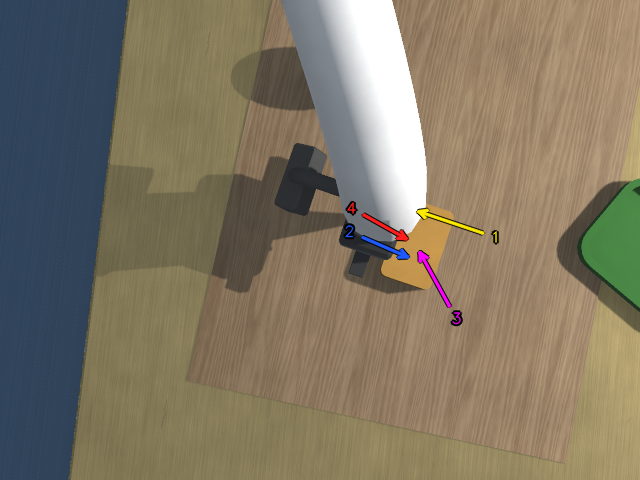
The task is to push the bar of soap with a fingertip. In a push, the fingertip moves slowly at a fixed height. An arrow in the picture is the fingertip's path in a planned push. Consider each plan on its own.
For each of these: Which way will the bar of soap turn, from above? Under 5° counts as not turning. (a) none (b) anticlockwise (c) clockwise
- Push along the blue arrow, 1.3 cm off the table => b
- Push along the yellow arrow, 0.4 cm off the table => b
